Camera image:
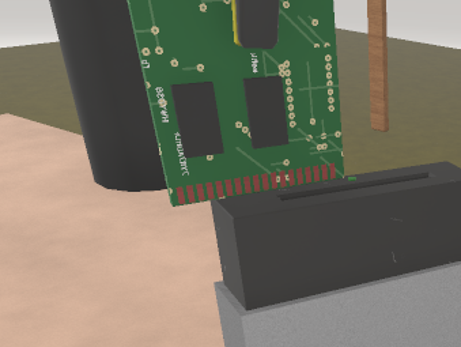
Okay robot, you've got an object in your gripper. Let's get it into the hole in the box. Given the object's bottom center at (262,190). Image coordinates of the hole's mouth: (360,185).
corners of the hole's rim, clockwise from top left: (279,195), (428,173), (433,175), (283,199)
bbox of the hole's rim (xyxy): [279, 173, 433, 199]
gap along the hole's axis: 2.4 mm
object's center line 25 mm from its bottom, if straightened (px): (248,70)
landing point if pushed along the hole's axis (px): (263,200)

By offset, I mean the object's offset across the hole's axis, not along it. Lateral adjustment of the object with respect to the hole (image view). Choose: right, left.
Right

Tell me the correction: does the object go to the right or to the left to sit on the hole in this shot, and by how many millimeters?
To the right, 22.2 millimeters

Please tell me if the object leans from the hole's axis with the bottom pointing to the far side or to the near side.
far side

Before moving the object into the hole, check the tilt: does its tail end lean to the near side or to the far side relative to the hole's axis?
near side

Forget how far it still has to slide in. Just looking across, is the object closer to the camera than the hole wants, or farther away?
closer
